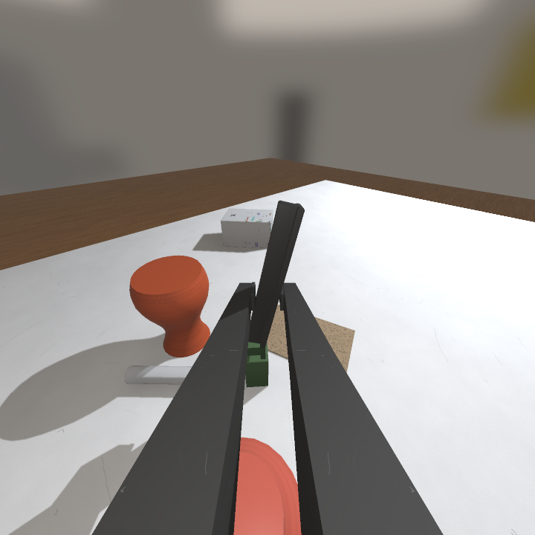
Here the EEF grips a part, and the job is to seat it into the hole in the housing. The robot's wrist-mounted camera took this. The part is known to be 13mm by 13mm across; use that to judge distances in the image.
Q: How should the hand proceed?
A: Tilt the part's back end 13° to the left and 7° nearer to the camera, pivoting on its lower end. Twist it 4° anticlockwise, as seen from its back end. Then guide it straight in.
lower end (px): (255, 340)
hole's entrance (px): (256, 351)
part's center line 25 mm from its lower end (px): (262, 312)
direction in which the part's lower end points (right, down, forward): [-0.21, 0.88, 0.43]
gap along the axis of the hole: 12.3 mm
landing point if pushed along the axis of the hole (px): (256, 351)
